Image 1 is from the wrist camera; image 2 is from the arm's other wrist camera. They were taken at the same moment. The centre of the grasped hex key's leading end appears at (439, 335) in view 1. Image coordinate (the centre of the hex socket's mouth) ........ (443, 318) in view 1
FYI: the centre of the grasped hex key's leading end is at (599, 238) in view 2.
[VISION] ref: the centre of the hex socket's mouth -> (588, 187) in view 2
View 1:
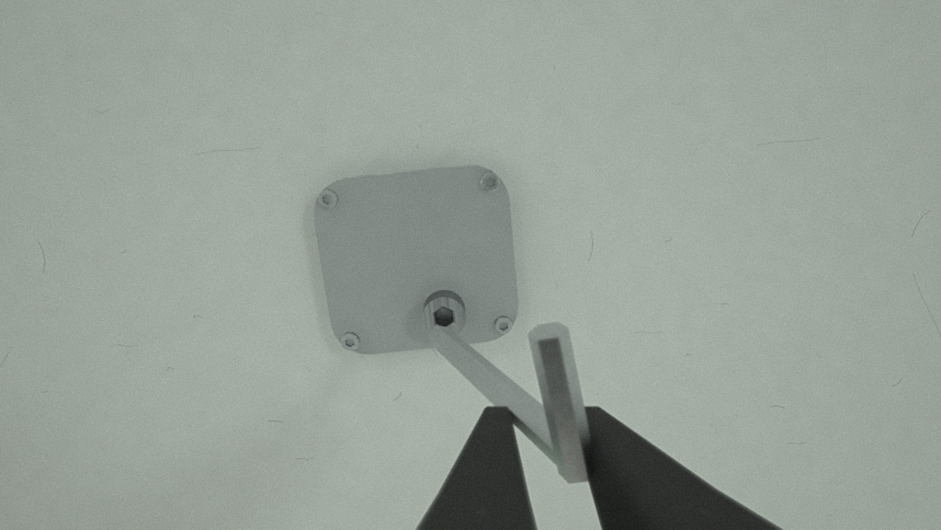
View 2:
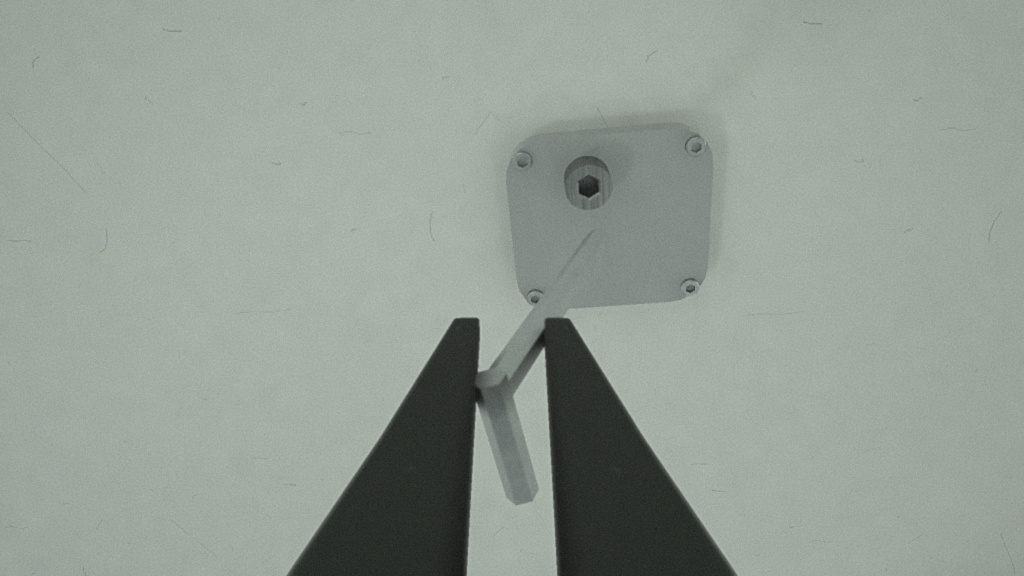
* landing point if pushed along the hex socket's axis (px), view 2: (591, 200)

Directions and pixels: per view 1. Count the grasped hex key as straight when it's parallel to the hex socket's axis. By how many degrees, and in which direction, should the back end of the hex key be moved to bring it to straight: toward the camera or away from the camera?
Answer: 2°, away from the camera

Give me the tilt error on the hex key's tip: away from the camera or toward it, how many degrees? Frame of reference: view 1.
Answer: Away from the camera, 2°

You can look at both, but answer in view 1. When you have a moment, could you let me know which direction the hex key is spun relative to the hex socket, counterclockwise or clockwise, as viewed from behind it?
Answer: Counterclockwise

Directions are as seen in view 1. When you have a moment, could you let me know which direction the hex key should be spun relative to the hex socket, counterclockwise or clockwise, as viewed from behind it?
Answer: Clockwise

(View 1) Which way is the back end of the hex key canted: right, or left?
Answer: It's canted right.

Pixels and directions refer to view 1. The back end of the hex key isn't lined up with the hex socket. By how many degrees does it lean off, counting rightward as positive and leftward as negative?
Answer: +21°
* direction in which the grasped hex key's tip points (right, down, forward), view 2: [0.39, -0.47, 0.79]
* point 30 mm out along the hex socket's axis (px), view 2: (597, 231)
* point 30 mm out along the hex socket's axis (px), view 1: (442, 355)
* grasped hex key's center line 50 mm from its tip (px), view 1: (530, 417)
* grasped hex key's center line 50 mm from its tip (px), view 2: (525, 346)
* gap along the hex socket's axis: 26 mm

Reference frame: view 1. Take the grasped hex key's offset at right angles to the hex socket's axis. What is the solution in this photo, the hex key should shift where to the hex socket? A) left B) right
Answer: B
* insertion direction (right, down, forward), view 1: [-0.03, -0.23, 0.97]

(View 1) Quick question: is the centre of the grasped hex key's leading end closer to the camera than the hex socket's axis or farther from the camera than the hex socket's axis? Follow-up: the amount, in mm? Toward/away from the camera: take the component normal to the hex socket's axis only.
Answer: closer, 4 mm

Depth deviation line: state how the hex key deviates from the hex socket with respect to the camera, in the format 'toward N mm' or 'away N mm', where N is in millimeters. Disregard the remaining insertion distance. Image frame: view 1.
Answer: toward 4 mm
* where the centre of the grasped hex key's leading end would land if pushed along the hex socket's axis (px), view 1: (440, 306)

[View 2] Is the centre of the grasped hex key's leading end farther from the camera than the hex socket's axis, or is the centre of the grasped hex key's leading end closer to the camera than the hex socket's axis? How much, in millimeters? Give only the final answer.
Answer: farther, 4 mm

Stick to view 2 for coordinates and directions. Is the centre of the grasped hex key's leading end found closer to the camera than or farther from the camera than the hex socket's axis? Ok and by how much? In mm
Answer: farther, 4 mm
